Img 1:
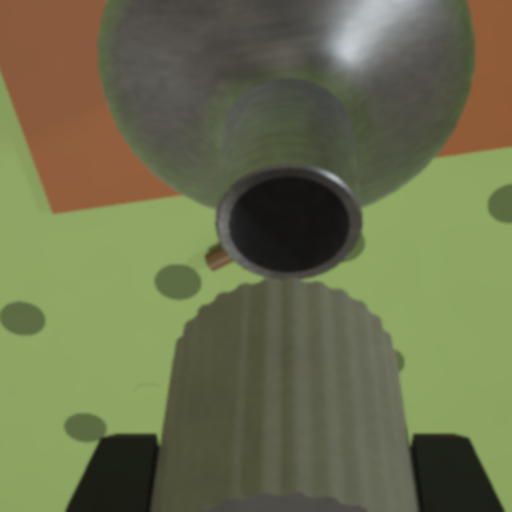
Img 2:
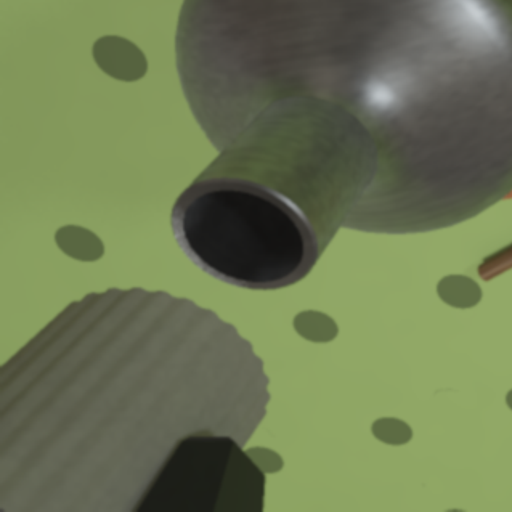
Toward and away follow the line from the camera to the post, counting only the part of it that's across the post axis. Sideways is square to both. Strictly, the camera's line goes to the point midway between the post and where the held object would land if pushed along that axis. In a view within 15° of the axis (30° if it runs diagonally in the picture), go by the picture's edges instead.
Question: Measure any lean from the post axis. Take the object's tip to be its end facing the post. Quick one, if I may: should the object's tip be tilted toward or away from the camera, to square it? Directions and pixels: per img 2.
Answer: Toward
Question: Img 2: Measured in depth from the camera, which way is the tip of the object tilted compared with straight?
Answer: Away from the camera
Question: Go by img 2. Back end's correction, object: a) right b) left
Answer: a
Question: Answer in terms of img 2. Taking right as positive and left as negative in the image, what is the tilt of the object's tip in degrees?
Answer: 3°
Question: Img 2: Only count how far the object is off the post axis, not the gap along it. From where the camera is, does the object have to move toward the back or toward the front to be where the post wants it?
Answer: front
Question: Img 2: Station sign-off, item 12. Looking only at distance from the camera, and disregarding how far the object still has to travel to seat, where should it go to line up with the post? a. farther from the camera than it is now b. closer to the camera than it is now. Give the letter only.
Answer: b
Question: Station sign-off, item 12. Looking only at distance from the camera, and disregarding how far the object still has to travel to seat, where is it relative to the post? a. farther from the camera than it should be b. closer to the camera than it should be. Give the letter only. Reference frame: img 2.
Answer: a
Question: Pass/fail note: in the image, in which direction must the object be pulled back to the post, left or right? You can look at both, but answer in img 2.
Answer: Left
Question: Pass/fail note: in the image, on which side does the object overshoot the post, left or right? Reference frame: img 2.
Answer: Right
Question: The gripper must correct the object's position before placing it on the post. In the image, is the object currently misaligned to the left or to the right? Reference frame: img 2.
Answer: To the right
